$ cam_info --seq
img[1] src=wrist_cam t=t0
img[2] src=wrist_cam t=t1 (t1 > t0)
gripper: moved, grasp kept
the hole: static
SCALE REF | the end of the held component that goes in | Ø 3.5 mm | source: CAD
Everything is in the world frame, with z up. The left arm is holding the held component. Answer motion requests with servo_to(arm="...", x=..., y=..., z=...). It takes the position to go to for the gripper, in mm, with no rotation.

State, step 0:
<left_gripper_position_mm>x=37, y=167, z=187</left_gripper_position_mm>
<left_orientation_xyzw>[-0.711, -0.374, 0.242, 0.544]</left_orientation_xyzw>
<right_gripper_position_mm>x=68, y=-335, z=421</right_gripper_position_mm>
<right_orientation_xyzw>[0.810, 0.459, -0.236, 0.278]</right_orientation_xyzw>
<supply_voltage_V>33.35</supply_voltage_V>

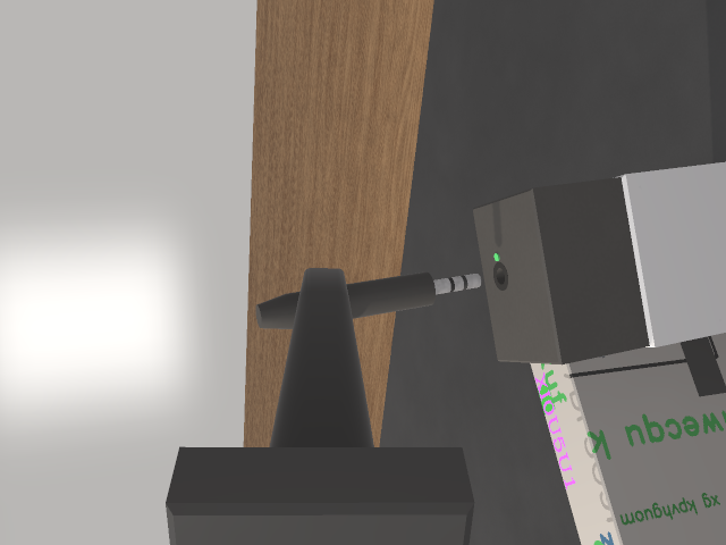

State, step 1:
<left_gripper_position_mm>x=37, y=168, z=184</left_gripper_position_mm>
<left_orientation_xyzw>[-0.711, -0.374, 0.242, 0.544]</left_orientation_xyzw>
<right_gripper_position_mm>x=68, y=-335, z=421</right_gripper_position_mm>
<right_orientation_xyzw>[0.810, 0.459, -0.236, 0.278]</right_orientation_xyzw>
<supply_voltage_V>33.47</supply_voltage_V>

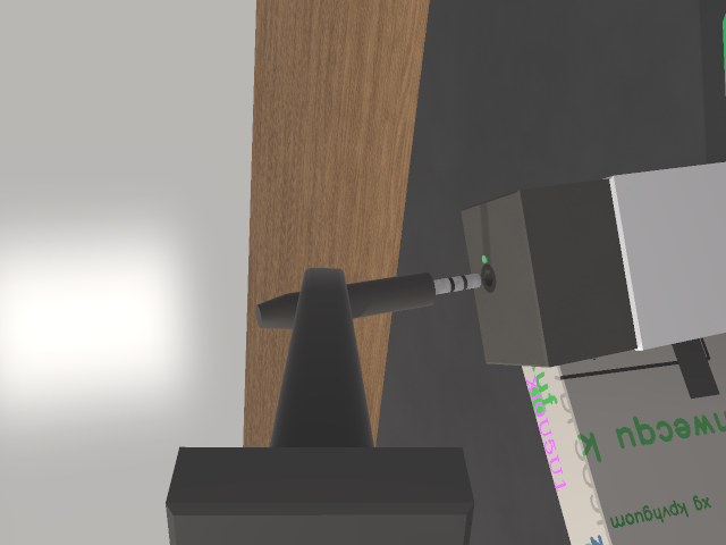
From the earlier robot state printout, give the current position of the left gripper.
x=37, y=168, z=184
